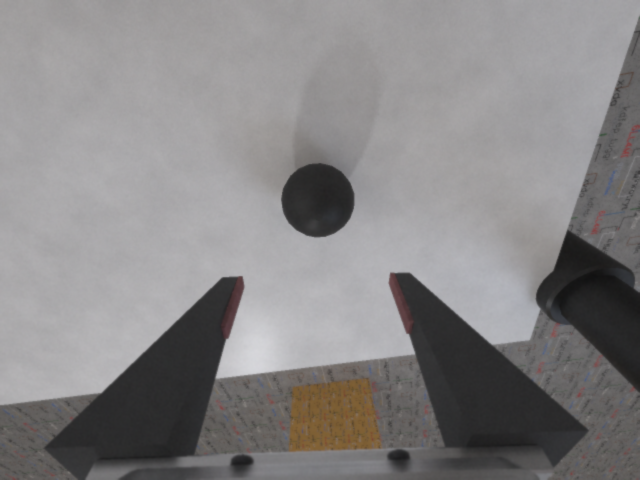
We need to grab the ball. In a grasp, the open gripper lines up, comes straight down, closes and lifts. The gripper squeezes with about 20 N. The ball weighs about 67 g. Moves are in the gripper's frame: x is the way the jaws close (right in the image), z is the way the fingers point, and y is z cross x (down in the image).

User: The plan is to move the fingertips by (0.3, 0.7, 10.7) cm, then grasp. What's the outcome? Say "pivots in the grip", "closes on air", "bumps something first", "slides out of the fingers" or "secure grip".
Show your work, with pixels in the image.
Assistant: Open fingertips: (276, 202) and (361, 201)
Their height above the table: 3.3 cm
Way in: clear.
The fingers overlap it by 2.7 cm from their tips.
Width at the pads: 5.8 cm
Once gripped, the pads press on it about 10° from head-on.
Weight: about 67 g
Center of mass: (318, 201), 0.1 cm horizontally from the middle of where it's gripped
The pads can hold that.
Answer: secure grip
